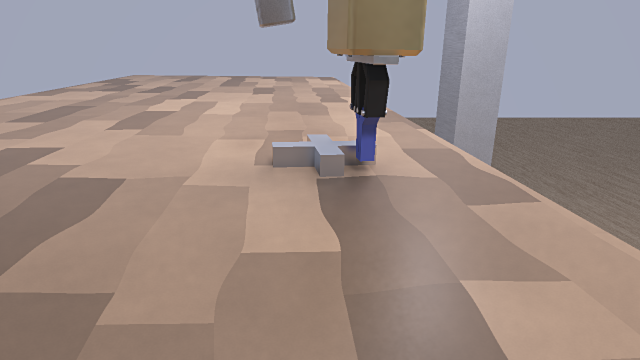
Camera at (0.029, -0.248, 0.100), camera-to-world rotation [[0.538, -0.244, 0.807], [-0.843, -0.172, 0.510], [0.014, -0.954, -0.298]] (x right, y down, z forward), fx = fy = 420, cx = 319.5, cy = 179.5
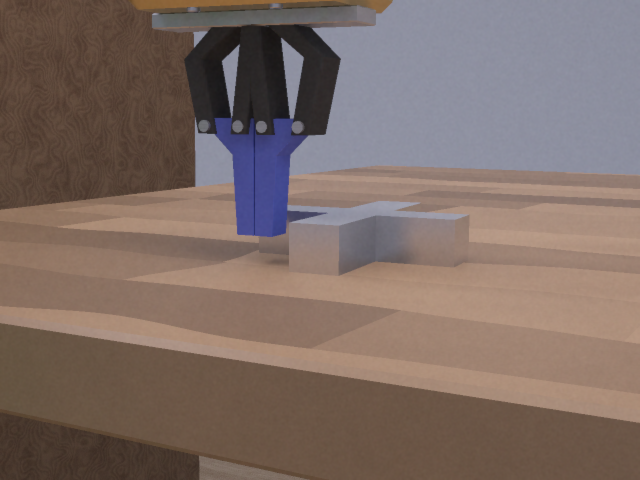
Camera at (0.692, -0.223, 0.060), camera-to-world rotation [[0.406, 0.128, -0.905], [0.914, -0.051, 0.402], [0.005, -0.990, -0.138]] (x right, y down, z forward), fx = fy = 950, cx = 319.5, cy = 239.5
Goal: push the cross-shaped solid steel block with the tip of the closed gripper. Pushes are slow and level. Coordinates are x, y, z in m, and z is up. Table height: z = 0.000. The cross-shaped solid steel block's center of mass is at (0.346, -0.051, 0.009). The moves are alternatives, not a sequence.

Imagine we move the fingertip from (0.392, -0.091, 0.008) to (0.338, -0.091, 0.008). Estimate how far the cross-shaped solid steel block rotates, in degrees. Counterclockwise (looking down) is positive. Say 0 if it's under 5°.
-32

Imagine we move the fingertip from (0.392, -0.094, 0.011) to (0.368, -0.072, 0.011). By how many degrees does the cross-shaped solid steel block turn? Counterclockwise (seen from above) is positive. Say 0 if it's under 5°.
0

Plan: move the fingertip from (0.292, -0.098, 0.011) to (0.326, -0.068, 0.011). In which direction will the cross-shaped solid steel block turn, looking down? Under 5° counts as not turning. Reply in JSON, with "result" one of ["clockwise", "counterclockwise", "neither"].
{"result": "neither"}

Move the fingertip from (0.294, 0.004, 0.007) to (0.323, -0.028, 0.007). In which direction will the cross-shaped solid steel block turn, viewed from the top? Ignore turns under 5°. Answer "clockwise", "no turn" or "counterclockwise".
no turn
